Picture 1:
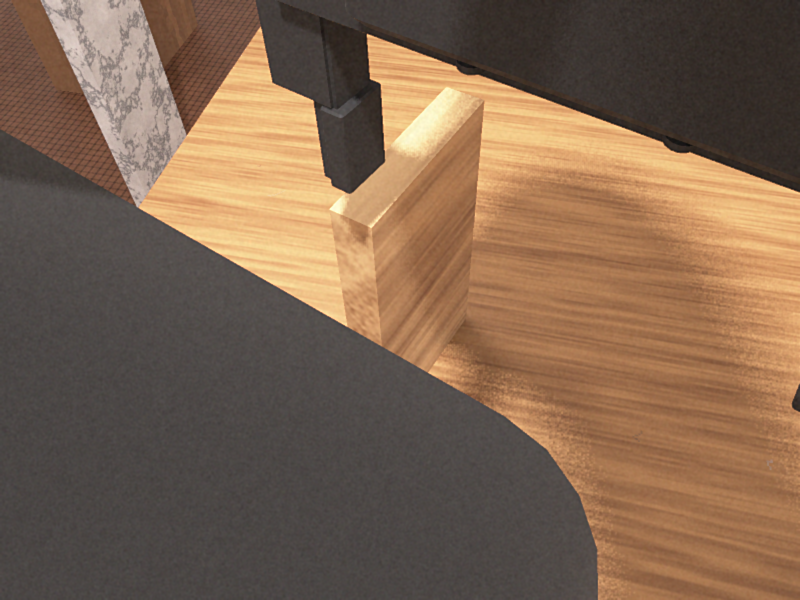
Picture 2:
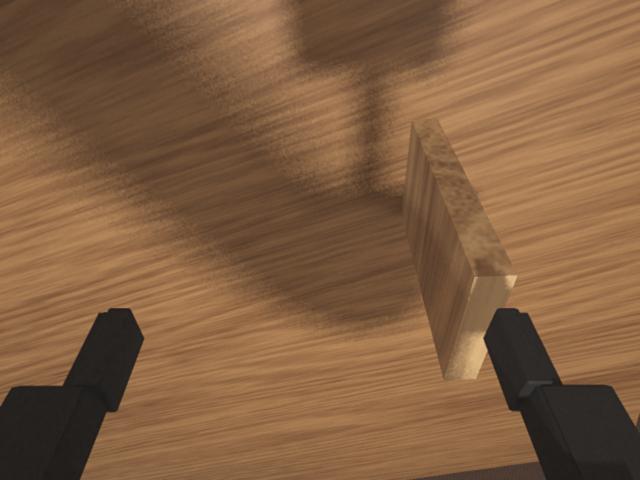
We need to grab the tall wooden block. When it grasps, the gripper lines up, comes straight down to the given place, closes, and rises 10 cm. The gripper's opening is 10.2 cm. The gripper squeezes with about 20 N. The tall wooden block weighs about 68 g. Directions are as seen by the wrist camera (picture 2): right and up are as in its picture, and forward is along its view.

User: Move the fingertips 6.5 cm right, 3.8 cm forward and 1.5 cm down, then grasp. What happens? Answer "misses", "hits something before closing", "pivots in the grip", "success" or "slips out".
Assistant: misses

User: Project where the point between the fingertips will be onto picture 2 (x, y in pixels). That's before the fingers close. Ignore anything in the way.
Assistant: [484, 342]

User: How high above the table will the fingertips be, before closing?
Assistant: 12.3 cm
